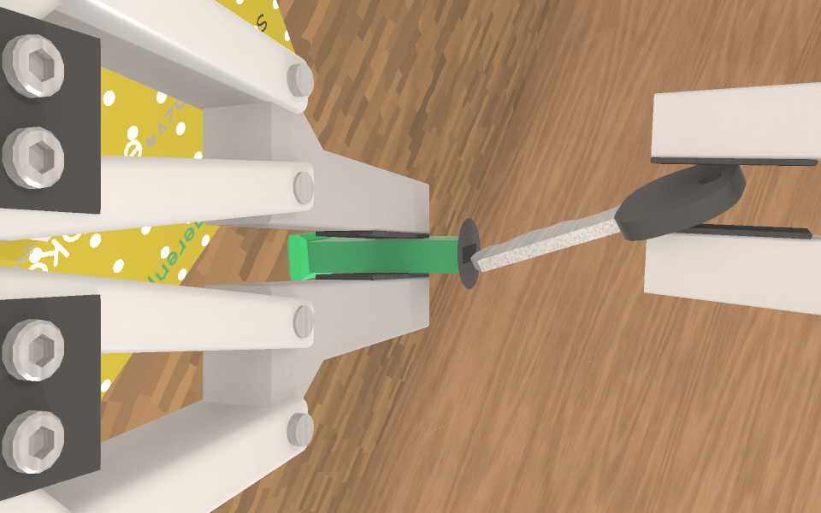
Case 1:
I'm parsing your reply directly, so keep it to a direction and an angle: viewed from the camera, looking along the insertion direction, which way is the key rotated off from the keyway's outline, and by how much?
counterclockwise 20°

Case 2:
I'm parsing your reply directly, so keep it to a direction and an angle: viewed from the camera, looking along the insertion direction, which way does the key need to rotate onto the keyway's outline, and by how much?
clockwise 20°

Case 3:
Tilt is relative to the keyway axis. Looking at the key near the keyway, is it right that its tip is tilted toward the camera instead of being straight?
No

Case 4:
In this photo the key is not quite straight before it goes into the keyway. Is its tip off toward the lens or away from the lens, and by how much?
Away from the lens, 16°

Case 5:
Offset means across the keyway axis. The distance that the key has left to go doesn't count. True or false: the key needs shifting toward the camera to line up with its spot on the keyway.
True

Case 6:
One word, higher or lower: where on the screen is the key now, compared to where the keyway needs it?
lower

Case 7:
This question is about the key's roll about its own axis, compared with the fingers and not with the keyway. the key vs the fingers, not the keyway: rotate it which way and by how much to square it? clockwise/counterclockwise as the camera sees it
clockwise, 22°

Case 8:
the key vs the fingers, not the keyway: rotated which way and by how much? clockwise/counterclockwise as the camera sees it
counterclockwise, 22°

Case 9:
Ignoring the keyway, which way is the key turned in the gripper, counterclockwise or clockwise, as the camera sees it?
It's turned counterclockwise in the gripper.

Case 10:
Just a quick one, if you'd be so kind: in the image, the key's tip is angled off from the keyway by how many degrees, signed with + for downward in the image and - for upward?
+14°
